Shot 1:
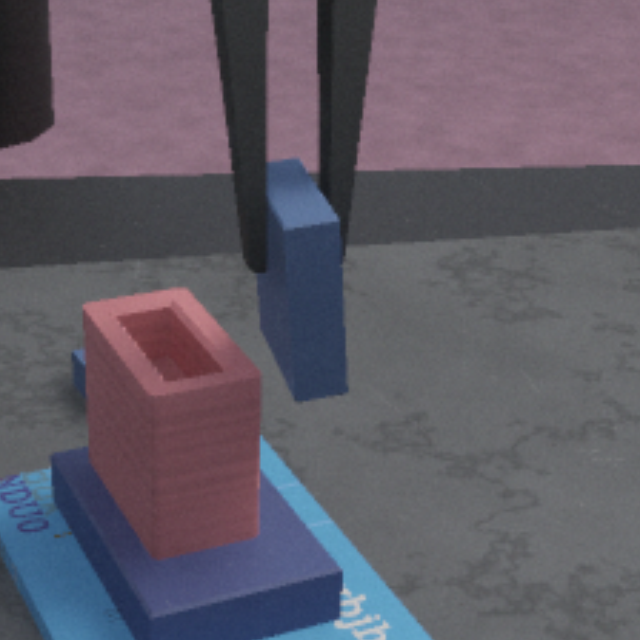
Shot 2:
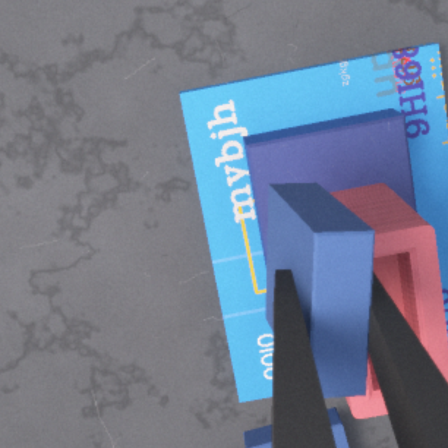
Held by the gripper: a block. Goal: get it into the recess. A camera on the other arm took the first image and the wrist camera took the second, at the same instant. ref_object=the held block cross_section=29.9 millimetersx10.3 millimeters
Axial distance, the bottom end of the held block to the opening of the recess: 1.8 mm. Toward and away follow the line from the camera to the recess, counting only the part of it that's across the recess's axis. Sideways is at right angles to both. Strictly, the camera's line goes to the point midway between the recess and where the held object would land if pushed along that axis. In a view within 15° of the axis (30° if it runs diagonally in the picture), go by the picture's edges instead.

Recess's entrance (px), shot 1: (169, 338)
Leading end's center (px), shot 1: (302, 362)
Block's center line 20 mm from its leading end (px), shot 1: (296, 271)
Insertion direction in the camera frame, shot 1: [-0.04, 0.85, 0.52]
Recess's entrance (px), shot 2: (392, 325)
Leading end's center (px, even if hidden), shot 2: (290, 250)
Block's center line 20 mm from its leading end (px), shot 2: (315, 283)
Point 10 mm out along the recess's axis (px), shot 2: (405, 344)
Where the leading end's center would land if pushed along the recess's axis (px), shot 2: (289, 248)
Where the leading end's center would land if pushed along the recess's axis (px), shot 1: (302, 370)

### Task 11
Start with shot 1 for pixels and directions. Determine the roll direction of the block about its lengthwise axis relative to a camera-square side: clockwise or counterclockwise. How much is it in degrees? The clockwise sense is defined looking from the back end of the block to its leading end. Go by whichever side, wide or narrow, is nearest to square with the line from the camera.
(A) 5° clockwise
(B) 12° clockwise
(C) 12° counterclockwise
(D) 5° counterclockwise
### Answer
C

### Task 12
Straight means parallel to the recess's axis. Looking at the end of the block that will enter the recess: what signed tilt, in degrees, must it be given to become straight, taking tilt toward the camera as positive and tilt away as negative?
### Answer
2°

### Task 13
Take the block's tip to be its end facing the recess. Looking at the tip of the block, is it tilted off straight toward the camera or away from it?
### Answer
Away

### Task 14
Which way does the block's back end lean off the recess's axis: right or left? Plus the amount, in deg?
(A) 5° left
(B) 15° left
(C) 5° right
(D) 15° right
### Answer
A

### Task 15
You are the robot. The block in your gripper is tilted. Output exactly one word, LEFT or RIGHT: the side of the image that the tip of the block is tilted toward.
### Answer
RIGHT

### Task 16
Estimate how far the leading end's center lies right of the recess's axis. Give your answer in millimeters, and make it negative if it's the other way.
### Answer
+26.8

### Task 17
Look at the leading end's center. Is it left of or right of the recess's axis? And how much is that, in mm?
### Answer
26.8 mm right

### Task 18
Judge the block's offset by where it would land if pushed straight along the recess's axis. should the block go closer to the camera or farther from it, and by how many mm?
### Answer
farther from the camera, 12.7 mm

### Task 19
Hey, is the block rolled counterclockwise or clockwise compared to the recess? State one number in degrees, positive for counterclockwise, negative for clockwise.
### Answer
-11

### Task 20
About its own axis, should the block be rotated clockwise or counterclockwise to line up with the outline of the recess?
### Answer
Counterclockwise

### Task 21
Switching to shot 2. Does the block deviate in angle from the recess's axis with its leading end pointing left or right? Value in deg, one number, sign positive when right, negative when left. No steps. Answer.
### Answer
-5
